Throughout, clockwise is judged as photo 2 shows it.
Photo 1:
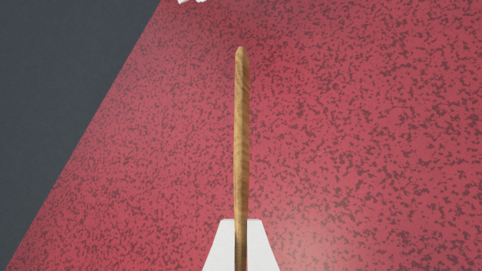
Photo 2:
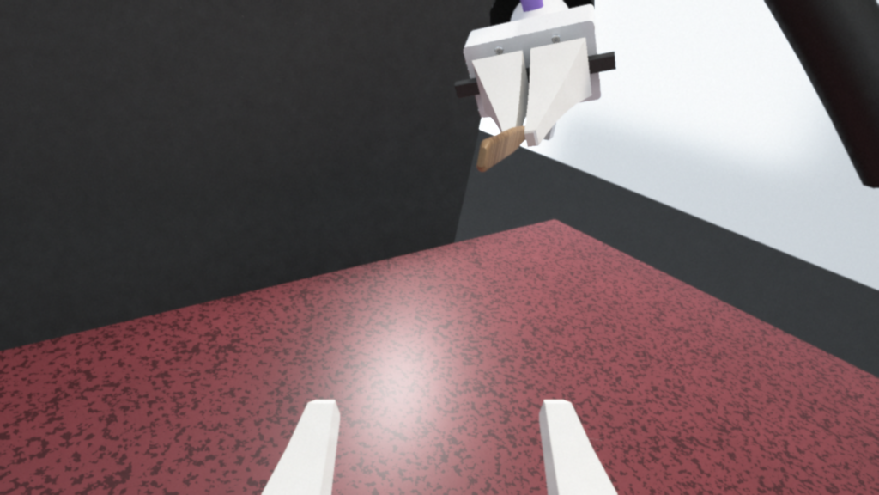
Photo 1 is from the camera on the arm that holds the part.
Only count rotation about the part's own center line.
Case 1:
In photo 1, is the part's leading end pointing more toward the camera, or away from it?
Away
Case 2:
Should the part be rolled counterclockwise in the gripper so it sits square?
Yes
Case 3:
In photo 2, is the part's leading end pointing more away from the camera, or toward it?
Toward
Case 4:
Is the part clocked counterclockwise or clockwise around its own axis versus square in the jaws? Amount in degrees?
Clockwise, 20°
